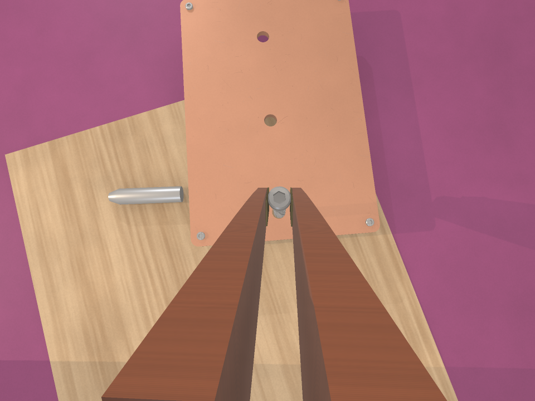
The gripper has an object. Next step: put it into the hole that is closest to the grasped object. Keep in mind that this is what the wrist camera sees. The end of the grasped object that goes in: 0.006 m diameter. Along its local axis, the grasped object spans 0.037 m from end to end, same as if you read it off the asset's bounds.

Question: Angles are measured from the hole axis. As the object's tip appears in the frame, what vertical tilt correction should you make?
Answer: Tip tilted up

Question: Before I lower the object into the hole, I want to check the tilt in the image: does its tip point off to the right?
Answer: Yes

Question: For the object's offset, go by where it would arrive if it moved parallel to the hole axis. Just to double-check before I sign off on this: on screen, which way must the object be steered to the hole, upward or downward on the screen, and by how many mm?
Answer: Upward, 1.3 mm

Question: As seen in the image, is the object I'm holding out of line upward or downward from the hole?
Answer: downward

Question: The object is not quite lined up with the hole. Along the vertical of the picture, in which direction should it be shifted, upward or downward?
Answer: Upward
